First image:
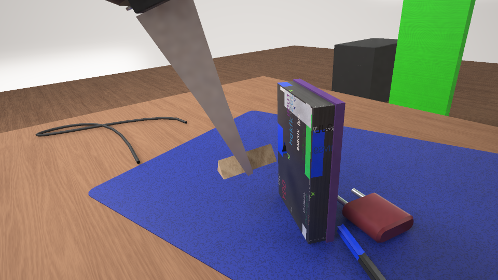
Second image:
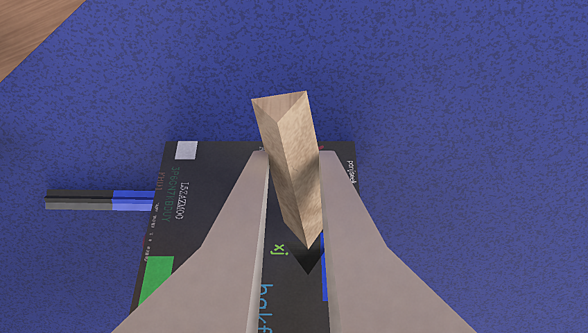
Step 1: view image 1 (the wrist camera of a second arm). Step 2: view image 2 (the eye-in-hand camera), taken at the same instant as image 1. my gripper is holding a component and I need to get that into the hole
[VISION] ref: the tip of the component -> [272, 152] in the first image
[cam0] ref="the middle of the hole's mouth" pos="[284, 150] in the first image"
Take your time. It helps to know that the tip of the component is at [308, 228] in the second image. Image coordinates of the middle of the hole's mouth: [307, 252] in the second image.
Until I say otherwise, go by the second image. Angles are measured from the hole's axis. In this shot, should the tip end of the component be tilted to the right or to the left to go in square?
It should be tilted to the left.
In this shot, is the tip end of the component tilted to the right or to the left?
It's tilted to the right.
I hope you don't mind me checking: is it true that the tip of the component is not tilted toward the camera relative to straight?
No
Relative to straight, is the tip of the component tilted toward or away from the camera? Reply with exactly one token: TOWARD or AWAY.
TOWARD
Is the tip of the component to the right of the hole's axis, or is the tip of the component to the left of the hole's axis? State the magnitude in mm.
0 mm
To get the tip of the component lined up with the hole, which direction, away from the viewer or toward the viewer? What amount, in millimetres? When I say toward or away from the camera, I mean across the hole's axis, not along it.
0 mm
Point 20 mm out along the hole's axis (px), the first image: [260, 154]
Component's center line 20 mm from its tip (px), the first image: [248, 160]
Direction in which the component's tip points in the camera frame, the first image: [0.91, -0.28, 0.32]
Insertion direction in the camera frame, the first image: [0.97, -0.14, 0.19]
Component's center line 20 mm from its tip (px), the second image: [295, 175]
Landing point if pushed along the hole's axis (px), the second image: [307, 252]
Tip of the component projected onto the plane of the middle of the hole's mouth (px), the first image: [284, 151]
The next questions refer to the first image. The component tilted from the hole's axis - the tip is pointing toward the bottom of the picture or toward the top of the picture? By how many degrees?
9 degrees up
